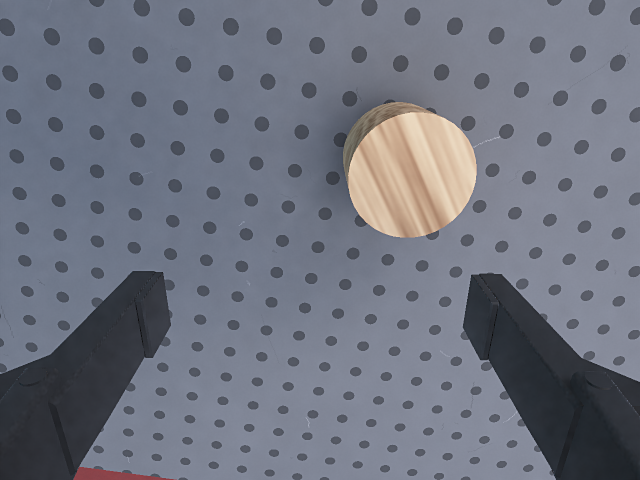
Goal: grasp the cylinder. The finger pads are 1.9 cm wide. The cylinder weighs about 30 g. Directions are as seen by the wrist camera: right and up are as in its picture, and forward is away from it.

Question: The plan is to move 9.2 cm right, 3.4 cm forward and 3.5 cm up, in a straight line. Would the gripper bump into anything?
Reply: Yes.

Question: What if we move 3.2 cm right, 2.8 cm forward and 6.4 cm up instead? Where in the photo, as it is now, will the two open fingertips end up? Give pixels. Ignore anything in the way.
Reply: (281, 116) and (526, 118)

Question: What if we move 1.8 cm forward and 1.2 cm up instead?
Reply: (185, 258) and (448, 260)
